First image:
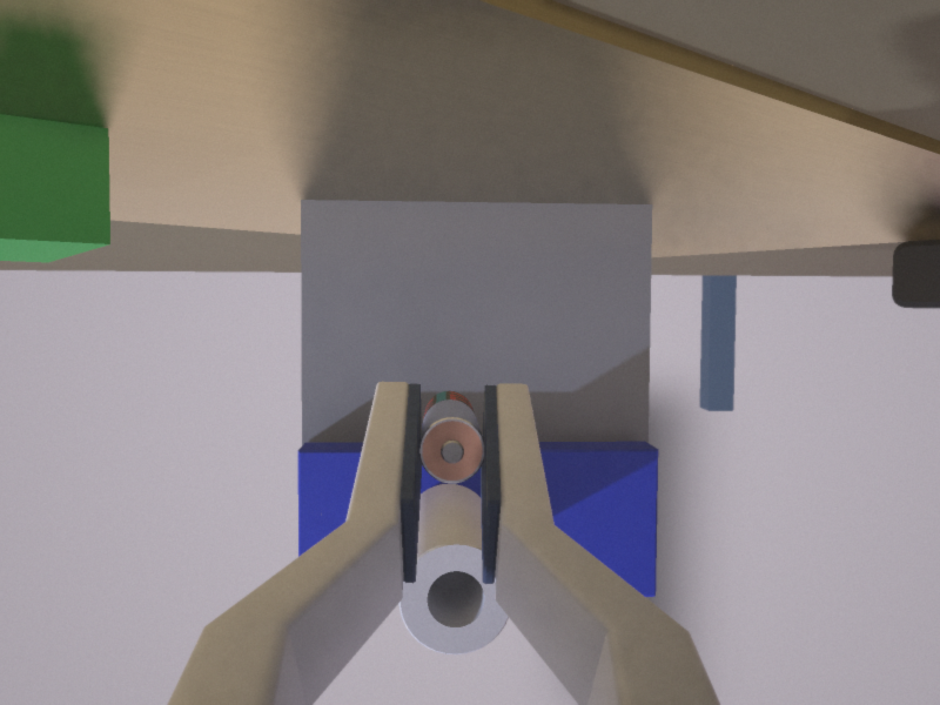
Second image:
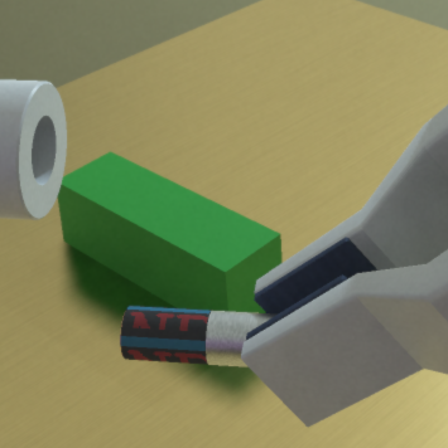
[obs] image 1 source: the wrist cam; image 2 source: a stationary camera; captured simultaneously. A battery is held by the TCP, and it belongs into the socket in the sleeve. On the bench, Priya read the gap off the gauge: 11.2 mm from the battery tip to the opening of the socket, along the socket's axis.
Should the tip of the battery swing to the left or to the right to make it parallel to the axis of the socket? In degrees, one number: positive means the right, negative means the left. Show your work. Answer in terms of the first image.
Tip at [449, 415]
30 mm back along its center line: [451, 437]
If it were straight, that would be at [453, 437]
The difference has a component of 2.7 px to the left
At about 5.73 px/mm, that's 2.7 / 5.73 = 0.5 mm
Its back end leans asin(0.5 / 30) = 1° that way, so its tip points to the right
=> -1
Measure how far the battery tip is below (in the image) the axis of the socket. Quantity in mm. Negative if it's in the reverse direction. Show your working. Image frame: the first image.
Tip at [449, 415], socket at [455, 599]
Gap along the axis ≈ 11.2 mm
Pushed straight in, it lands at [447, 409]
Its miss has a component of 190.5 px toward the top of the picture
Scale that way ≈ 4.35 px/mm
Offset = 190.5 / 4.35 = 43.8 mm
=> -43.8
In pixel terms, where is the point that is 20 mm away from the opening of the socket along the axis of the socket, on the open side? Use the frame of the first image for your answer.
[459, 634]
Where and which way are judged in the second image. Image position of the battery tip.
[126, 332]
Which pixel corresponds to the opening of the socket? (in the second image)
[44, 150]
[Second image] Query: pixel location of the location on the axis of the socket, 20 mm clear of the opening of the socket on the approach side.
[146, 154]
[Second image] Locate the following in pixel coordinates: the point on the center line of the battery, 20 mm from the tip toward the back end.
[222, 338]
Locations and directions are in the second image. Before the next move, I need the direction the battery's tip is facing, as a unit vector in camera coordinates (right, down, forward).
[-0.99, -0.01, 0.15]
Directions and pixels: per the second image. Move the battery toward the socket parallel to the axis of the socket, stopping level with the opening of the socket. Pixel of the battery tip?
[73, 328]
